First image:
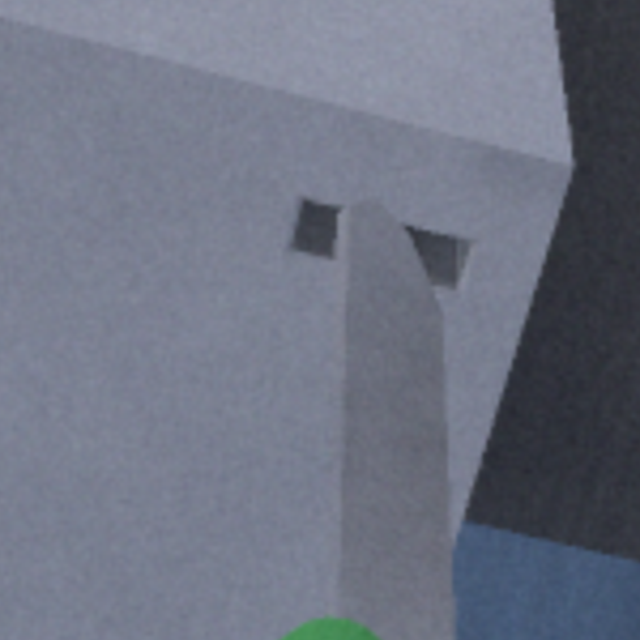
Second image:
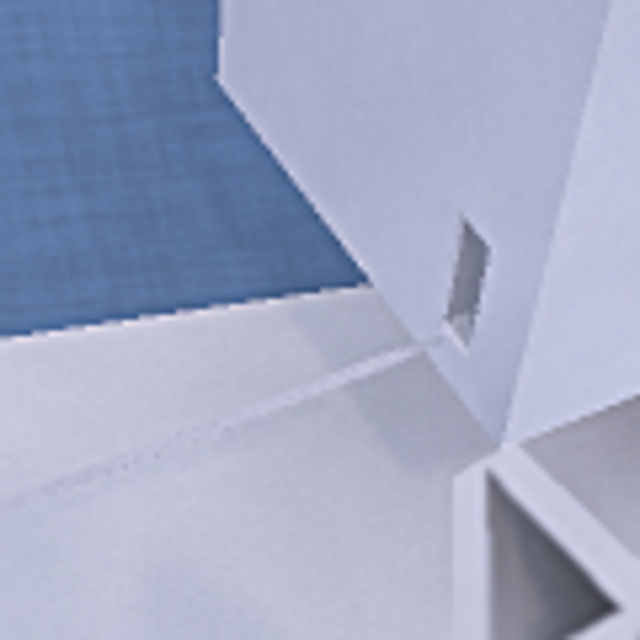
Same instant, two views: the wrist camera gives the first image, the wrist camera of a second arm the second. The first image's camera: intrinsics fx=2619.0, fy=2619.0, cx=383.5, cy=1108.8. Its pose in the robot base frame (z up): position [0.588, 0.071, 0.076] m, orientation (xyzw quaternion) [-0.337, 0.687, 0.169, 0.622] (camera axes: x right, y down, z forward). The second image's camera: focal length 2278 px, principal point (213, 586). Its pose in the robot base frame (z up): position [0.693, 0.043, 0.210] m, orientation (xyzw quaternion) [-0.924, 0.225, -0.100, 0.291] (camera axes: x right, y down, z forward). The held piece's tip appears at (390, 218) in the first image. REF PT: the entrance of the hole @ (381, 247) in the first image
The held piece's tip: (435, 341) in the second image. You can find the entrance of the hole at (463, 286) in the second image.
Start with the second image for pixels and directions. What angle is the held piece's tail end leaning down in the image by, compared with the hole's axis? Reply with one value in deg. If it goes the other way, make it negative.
0.0
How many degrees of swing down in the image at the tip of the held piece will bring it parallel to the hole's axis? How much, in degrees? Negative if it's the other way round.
0.0
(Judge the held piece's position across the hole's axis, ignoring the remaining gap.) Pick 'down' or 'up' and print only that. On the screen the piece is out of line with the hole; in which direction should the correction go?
up
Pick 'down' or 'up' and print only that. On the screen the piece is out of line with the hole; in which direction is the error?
down
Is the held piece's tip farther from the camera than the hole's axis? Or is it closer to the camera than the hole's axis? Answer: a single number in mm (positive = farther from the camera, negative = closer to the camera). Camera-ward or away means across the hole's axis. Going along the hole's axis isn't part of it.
-3.6
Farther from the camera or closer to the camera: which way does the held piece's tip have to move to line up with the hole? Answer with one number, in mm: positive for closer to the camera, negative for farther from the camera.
-3.6
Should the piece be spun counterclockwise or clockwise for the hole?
Counterclockwise
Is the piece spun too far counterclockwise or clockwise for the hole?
Clockwise
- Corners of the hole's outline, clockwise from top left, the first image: (302, 201), (472, 244), (457, 293), (290, 251)
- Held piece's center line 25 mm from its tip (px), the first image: (390, 367)
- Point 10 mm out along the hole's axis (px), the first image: (381, 302)
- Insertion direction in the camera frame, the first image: [0.00, -0.67, 0.74]
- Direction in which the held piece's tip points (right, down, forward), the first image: [0.00, -0.67, 0.74]
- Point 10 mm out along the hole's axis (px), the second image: (373, 320)
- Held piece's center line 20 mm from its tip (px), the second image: (247, 413)
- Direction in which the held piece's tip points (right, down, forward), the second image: [0.88, -0.36, 0.32]
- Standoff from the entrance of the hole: 6.4 mm
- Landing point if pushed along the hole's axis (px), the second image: (493, 319)
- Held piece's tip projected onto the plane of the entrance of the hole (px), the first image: (390, 184)
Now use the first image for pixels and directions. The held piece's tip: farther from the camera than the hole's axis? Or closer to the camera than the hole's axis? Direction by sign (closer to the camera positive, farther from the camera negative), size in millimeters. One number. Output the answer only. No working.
5.2
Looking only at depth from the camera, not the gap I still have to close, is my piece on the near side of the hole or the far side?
It's on the near side.
